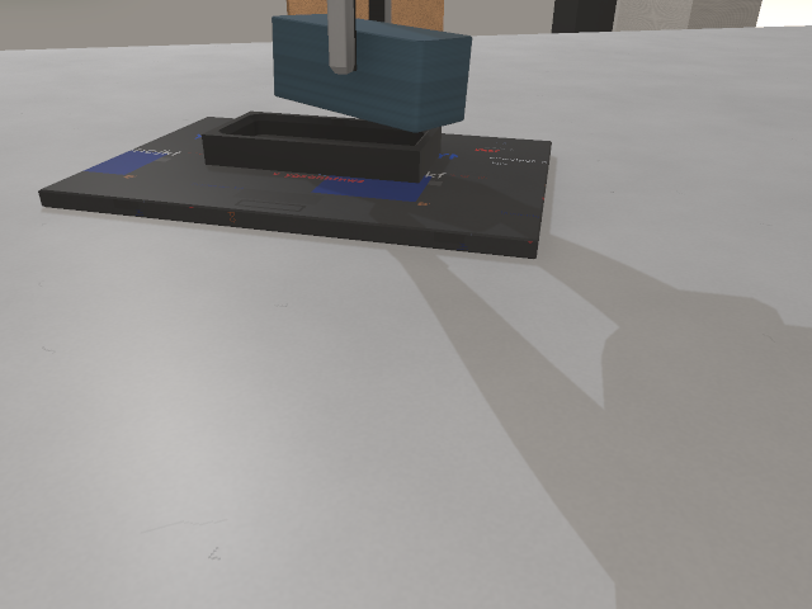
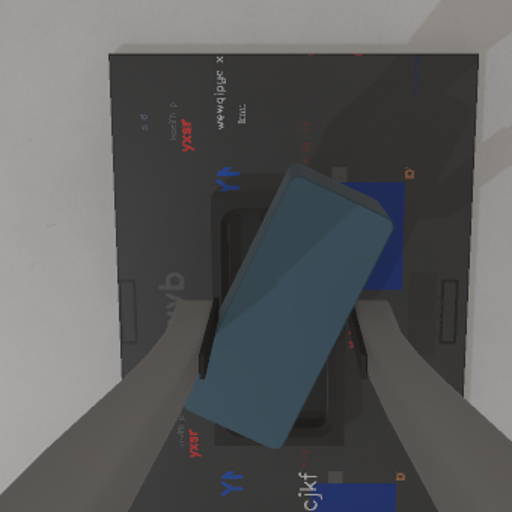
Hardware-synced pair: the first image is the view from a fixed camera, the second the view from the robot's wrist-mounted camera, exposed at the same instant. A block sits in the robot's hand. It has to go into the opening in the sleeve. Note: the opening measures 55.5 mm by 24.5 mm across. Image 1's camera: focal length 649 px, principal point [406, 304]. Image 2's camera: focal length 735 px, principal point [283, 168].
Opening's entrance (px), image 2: [279, 325]
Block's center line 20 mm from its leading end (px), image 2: [286, 313]
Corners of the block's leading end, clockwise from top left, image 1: [271, 95], [326, 87], [467, 120], [415, 133]
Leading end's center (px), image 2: [286, 285]
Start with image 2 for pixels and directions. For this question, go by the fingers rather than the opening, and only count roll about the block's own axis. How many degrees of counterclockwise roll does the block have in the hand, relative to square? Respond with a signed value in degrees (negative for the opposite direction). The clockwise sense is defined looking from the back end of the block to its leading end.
-25.7
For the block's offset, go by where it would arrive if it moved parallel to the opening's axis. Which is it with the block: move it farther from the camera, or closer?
Move it farther from the camera, 12.7 mm.
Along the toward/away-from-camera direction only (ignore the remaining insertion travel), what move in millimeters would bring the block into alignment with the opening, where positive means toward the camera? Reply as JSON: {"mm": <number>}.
{"mm": -12.7}
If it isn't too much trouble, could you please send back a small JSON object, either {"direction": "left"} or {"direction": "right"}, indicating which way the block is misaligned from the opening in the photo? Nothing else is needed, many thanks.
{"direction": "right"}
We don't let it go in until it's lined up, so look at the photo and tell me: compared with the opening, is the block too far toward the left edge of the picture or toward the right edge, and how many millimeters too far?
Toward the right edge, 1.7 mm
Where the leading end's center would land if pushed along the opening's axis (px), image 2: [286, 275]
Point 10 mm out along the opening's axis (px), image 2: [278, 342]
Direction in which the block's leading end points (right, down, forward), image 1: [-0.06, 0.87, 0.48]
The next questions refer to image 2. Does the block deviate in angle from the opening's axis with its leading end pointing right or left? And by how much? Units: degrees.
Right, 0.1 degrees
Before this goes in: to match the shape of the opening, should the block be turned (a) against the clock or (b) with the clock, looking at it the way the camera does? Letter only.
a
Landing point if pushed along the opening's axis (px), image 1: [366, 133]
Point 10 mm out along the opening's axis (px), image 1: [325, 94]
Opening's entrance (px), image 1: [326, 129]
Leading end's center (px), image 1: [365, 107]
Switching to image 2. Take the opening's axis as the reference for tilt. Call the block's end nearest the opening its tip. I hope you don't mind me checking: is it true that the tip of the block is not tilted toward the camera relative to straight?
Yes
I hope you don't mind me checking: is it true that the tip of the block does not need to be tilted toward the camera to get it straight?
No
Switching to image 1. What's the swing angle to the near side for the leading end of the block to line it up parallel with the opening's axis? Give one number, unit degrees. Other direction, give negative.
0.7
